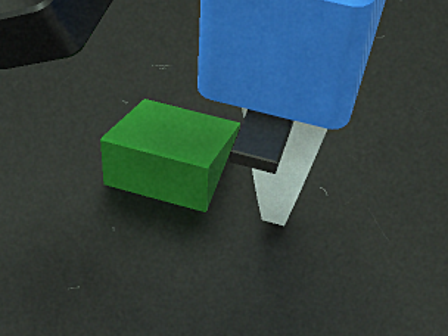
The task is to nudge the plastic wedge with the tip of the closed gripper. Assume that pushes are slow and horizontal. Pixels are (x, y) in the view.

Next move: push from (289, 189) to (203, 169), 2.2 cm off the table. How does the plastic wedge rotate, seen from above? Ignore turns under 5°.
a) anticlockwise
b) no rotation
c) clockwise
c

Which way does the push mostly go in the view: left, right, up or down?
left
